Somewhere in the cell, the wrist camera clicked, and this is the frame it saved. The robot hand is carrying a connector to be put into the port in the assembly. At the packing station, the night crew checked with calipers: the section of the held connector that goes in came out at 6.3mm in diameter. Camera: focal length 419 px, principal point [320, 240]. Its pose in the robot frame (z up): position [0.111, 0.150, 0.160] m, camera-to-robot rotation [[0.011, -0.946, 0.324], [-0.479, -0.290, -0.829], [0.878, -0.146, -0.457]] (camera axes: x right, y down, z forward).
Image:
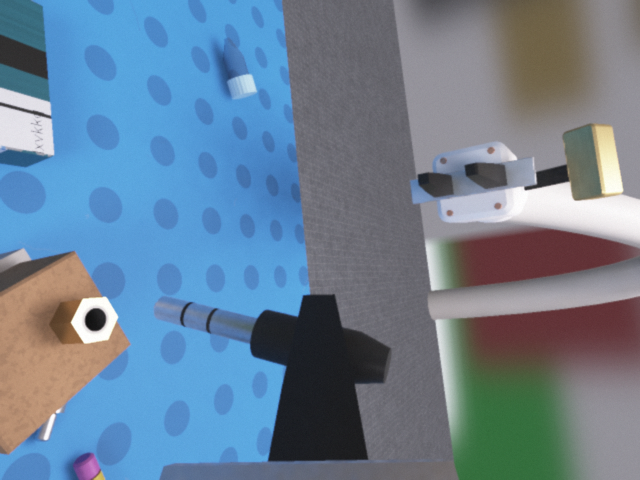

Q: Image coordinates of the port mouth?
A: [95, 319]
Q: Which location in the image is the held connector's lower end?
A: [159, 306]
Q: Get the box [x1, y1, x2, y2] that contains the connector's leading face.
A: [153, 298, 165, 315]
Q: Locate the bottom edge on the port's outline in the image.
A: [96, 331]
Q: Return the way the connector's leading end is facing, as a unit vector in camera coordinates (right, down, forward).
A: [-0.94, -0.16, 0.32]
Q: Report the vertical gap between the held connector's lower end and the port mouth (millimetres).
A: 27.3
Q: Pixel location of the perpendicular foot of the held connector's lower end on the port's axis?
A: [161, 313]
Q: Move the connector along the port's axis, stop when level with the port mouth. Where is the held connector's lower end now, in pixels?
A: [93, 313]
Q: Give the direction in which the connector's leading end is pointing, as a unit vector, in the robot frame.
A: [0.24, 0.23, -0.94]
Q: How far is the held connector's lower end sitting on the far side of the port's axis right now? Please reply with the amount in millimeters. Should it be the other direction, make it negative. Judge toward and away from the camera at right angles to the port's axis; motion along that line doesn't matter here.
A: -0.7
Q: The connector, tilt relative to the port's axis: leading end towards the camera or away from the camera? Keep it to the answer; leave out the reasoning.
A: towards
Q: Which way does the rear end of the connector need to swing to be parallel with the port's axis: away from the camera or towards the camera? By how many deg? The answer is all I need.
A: 10 degrees towards
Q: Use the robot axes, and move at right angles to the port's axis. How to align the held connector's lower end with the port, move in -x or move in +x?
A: -x
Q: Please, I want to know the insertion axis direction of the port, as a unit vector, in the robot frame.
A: [0.00, 0.00, -1.00]
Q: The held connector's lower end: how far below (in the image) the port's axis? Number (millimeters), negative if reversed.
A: -1.7
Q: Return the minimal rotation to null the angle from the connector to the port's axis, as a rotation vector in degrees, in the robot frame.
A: [-14, 14, 0]
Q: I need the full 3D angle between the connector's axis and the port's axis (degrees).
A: 20
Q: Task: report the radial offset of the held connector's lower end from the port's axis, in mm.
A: 1.9
